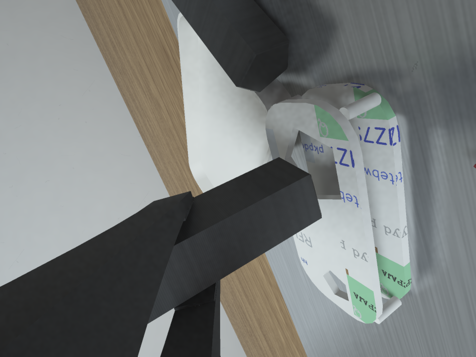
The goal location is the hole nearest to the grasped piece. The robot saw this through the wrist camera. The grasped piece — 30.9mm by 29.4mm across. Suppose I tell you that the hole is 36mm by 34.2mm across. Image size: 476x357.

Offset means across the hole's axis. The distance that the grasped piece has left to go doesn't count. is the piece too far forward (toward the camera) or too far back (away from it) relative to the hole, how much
too far back, 4 mm
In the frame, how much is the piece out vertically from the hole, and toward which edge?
6 mm, toward the bottom edge
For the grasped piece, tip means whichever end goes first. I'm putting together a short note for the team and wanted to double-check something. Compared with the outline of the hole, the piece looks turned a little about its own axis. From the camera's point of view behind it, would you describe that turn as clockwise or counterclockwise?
Counterclockwise
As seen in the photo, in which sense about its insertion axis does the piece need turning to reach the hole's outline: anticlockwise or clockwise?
clockwise
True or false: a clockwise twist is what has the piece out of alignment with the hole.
False
